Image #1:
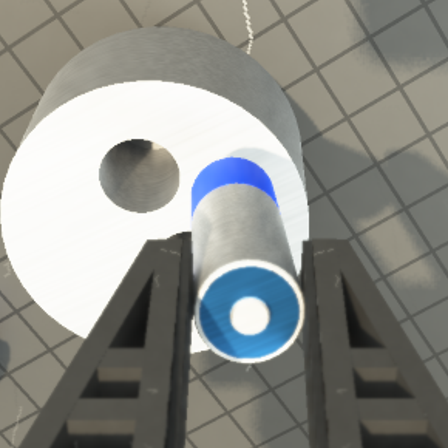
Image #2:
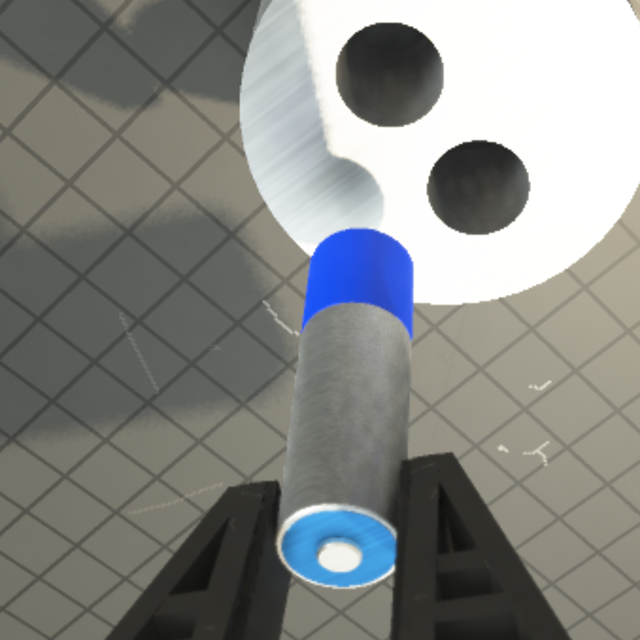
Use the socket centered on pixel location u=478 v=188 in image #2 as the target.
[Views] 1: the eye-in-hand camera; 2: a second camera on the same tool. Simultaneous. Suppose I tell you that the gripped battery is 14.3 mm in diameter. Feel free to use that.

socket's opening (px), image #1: (139, 176)
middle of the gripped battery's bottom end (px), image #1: (232, 197)
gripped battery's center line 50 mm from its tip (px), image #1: (249, 313)
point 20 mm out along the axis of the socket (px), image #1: (129, 227)
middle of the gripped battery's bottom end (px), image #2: (362, 268)
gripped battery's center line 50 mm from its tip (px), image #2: (339, 550)
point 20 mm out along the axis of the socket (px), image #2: (485, 256)
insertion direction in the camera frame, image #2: [-0.02, -0.60, 0.80]
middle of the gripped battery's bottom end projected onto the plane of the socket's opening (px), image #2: (364, 223)
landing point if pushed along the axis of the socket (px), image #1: (233, 165)

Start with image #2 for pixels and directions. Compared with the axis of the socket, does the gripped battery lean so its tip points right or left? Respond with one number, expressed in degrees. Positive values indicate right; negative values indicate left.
1.7

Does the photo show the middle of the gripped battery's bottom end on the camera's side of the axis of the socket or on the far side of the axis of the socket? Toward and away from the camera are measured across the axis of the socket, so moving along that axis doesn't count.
far side

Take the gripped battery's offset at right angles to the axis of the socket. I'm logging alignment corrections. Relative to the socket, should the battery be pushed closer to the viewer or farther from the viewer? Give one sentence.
It should be pushed closer to the viewer.

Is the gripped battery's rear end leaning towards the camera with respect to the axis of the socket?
no

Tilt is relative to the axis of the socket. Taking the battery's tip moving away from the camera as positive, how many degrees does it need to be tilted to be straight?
8.9°

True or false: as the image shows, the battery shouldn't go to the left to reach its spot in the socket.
True

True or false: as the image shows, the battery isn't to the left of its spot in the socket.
False
